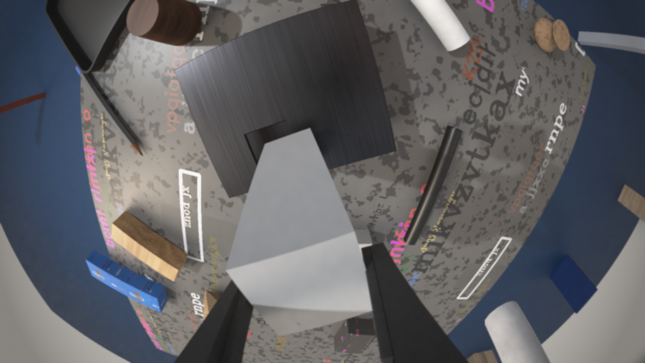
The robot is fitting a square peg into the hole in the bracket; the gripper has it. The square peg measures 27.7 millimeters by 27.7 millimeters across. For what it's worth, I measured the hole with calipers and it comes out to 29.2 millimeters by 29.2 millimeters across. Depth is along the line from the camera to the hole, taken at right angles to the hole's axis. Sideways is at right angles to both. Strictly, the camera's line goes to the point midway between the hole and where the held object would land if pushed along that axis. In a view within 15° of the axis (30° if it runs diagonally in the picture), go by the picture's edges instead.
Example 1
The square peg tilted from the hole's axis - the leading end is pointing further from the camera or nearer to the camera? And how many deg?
Further, 5°
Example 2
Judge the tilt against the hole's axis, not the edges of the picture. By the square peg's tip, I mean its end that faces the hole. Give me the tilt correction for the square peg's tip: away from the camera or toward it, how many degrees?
Toward the camera, 5°
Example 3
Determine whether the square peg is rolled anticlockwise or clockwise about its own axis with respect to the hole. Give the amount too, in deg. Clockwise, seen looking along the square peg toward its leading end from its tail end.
0°
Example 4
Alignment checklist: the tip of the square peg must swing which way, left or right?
right
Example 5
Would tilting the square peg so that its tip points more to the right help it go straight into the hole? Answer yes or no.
yes
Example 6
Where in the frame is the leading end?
(295, 157)
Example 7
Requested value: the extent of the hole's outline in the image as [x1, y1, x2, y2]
[244, 120, 300, 174]
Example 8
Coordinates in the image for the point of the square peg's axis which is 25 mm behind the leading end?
(296, 172)
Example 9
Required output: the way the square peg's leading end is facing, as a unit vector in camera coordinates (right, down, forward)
[-0.13, -0.39, 0.91]
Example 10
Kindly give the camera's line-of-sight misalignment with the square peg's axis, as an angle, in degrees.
18°
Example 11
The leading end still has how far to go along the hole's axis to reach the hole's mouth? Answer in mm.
13.8 mm
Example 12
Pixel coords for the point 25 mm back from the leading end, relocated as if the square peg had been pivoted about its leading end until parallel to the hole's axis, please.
(290, 174)
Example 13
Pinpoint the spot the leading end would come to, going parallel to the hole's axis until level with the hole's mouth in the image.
(297, 149)
